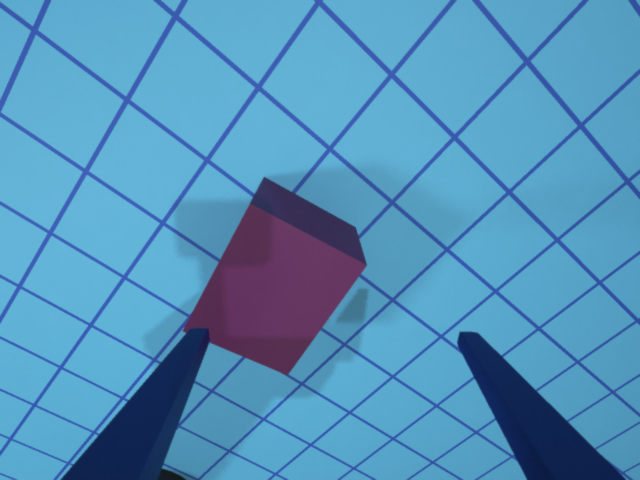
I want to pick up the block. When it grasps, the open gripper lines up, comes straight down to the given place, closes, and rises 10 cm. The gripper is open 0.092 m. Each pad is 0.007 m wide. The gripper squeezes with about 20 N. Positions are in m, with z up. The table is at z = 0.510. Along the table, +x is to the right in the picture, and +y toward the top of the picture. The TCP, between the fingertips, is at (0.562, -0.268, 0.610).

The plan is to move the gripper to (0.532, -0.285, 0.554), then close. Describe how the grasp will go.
It's held firmly, and lifts cleanly.
